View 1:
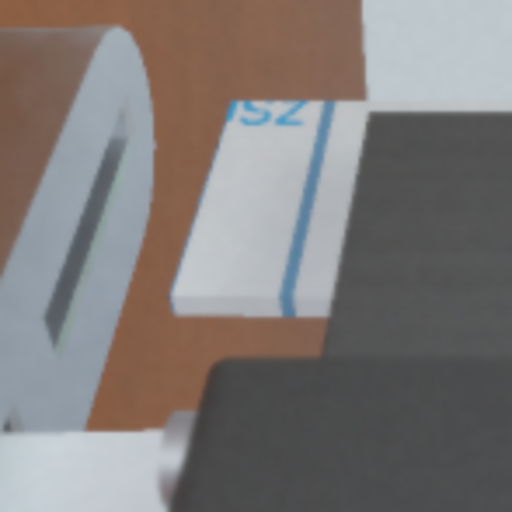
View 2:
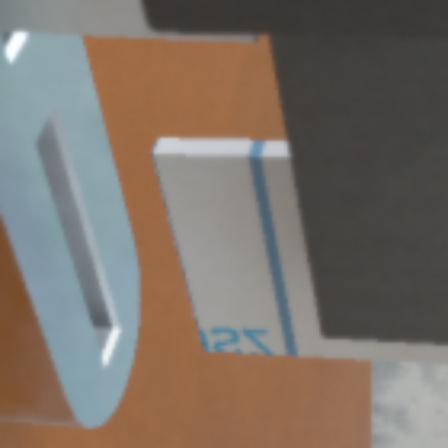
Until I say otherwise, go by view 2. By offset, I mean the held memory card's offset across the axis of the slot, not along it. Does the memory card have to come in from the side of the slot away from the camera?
Yes

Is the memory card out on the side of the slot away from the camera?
Yes

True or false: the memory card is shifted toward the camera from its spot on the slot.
False

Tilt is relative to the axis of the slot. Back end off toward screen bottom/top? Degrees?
Toward screen top, 2°
